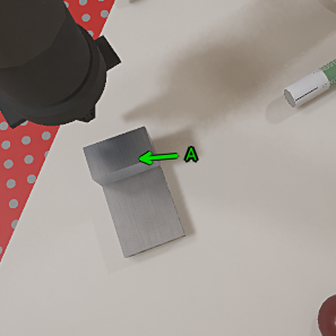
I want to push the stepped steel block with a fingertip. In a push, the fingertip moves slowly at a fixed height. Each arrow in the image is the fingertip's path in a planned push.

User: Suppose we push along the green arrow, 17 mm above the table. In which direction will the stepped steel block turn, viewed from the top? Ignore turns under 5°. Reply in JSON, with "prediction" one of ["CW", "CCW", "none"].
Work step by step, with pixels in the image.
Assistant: The push goes from (176, 155) to (141, 158).
In the image, it goes mostly left.
The center of mass is at (131, 179).
The push's line passes above the center of mass.
Pushing left, above the center of mass, turns it counterclockwise.
Answer: {"prediction": "CCW"}
